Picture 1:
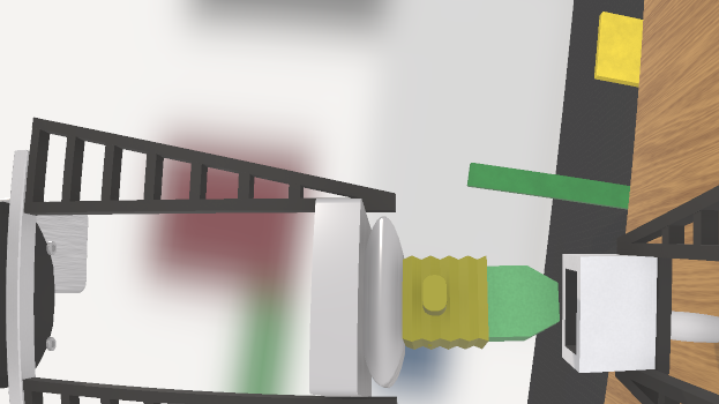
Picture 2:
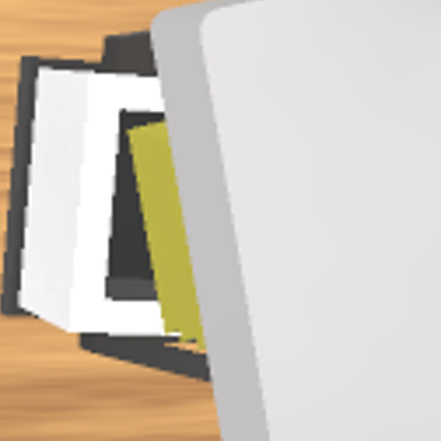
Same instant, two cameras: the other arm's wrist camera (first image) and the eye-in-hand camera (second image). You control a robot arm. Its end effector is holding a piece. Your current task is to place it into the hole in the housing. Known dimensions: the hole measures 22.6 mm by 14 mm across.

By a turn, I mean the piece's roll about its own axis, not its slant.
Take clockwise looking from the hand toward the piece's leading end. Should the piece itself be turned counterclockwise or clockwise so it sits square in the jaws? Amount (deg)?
11 degrees clockwise
